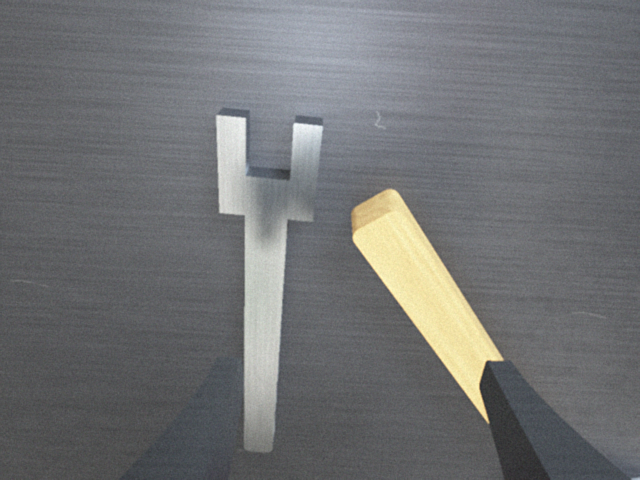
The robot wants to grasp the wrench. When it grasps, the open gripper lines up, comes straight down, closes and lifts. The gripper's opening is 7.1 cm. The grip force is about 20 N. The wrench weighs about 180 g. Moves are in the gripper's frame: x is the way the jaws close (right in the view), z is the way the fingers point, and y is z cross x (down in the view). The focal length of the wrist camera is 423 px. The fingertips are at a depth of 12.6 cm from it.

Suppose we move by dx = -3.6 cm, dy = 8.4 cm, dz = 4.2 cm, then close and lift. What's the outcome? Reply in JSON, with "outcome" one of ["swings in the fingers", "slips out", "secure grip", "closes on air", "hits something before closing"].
{"outcome": "secure grip"}

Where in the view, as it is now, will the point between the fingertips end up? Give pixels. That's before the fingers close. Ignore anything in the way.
(274, 417)

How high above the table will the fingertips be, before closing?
0.5 cm
